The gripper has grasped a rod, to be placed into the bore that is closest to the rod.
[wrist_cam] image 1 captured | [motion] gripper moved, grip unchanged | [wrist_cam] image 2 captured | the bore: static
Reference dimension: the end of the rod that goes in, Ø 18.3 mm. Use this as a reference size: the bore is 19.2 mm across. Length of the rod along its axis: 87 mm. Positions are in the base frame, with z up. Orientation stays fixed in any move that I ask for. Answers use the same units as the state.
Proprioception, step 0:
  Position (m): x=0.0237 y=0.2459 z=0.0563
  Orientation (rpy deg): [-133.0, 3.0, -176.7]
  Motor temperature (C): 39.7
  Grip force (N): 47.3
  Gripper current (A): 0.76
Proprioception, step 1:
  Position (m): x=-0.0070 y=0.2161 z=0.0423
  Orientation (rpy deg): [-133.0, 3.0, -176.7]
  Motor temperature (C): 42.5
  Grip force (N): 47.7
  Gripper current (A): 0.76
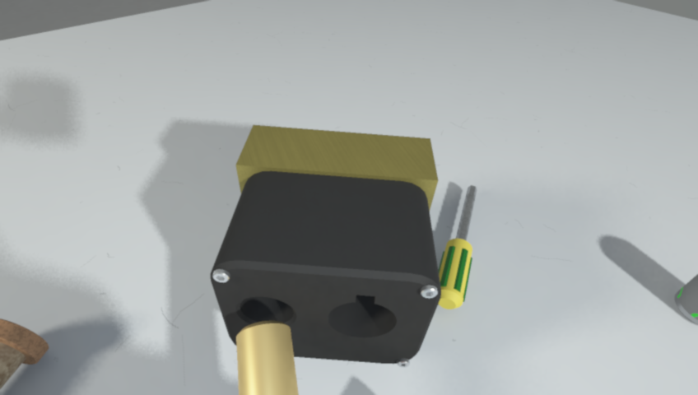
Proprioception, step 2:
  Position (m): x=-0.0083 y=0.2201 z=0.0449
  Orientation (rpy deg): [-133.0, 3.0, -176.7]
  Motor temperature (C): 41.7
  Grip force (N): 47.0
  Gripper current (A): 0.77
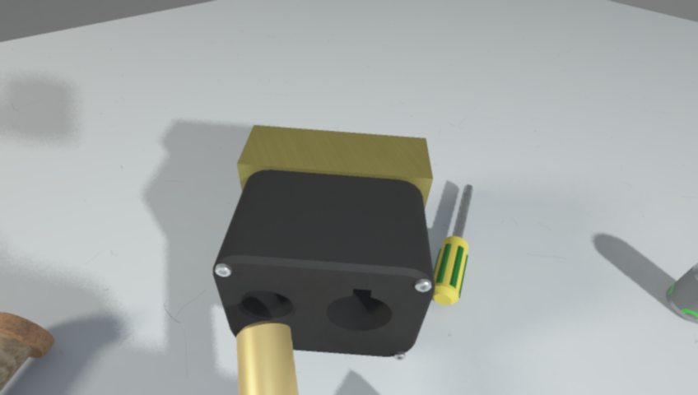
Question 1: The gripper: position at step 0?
x=0.0237 y=0.2459 z=0.0563
